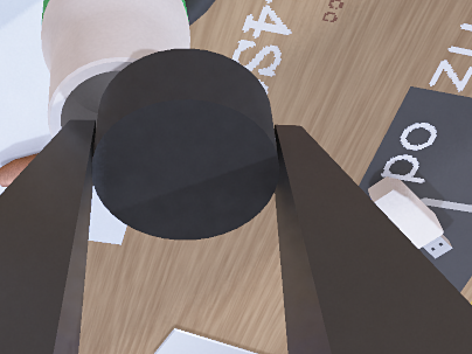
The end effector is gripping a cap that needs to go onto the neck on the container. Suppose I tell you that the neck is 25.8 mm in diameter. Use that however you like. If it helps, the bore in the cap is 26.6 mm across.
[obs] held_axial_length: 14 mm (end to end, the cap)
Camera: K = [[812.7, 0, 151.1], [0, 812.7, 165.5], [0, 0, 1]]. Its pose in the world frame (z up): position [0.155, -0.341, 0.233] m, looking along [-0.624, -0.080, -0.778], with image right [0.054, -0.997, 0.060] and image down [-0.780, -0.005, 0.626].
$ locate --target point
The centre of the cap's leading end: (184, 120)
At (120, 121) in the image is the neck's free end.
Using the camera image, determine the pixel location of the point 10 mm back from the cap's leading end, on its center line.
(184, 157)
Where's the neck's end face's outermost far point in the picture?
(127, 174)
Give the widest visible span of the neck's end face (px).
138 px
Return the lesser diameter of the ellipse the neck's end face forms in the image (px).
112 px
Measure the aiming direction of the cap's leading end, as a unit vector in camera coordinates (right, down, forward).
[0.02, -0.66, 0.75]
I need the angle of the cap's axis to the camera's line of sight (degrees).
38°
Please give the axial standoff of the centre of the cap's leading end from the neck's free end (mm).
1.5 mm
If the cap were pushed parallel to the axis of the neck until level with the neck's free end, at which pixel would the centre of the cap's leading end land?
(183, 115)
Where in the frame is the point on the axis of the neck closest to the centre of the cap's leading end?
(120, 126)
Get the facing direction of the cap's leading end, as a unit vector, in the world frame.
[0.04, -0.08, -1.00]
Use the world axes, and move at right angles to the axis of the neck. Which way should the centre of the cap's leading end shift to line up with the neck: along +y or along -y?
+y
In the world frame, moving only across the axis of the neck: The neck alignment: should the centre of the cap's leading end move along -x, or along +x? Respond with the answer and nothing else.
-x
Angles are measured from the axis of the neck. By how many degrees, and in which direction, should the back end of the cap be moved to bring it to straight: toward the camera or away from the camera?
2°, toward the camera
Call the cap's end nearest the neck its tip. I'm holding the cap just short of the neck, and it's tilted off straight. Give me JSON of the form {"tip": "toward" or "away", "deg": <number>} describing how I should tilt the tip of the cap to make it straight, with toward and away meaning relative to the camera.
{"tip": "away", "deg": 2}
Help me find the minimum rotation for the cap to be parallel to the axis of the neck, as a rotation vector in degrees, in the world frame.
[5, 2, 0]
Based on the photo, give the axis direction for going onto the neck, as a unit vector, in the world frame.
[0.00, 0.00, -1.00]
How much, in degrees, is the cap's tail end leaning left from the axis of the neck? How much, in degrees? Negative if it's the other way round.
5
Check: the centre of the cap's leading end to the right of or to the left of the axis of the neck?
Right
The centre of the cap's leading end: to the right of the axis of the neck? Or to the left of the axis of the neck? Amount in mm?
Right, 11.4 mm
